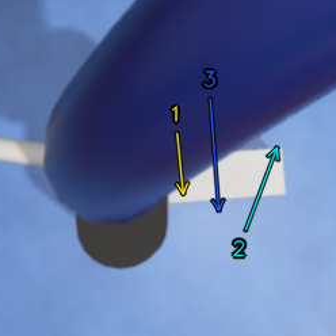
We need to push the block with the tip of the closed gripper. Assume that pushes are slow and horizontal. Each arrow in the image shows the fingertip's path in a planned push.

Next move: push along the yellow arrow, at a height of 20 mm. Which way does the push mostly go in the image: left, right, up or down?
down

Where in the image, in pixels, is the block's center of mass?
(222, 177)

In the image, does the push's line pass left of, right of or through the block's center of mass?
Left of it

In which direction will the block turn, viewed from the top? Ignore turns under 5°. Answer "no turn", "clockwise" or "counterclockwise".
counterclockwise
